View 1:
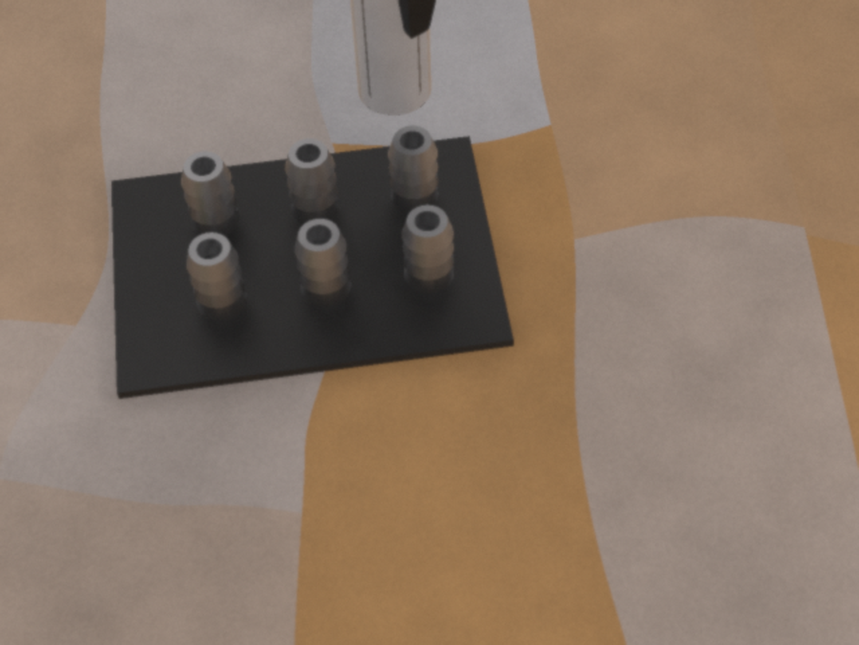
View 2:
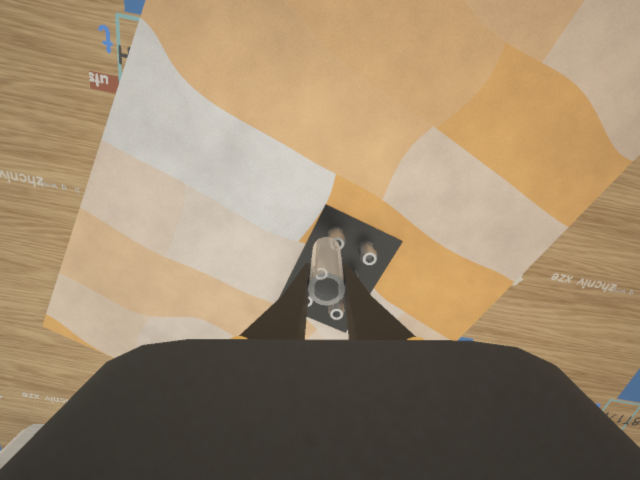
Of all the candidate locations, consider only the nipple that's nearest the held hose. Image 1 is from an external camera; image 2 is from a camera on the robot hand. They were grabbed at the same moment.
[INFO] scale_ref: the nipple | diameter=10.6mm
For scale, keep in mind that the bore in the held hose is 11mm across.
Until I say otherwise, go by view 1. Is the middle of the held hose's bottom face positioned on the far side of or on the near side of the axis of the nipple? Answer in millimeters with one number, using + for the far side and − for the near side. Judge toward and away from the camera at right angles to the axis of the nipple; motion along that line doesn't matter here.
6
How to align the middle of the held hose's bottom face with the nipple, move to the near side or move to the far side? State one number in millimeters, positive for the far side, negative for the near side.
-6
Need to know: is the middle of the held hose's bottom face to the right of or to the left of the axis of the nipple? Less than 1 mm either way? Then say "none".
left
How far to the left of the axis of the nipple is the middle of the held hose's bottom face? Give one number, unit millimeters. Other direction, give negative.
3
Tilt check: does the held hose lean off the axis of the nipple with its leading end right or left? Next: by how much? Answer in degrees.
0.0°
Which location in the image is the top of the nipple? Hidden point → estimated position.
[412, 140]
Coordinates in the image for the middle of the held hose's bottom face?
[394, 89]
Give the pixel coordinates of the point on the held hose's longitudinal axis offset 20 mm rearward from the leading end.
[390, 17]
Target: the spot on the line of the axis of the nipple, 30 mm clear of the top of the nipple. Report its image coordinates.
[407, 36]
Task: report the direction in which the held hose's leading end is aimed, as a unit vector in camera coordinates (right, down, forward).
[0.02, 0.57, 0.82]
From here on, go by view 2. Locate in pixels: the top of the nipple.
[337, 243]
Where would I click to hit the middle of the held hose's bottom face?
[326, 249]
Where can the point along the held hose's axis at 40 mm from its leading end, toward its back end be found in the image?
[326, 284]
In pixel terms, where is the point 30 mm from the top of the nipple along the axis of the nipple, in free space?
[339, 265]
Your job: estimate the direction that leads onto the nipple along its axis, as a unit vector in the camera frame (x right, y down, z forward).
[0.02, -0.34, 0.94]
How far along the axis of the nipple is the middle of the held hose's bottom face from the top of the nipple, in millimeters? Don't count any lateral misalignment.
10 mm
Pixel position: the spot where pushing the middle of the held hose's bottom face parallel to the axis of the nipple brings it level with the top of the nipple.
[326, 243]
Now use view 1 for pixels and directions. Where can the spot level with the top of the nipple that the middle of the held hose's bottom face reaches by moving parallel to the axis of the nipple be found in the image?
[396, 121]
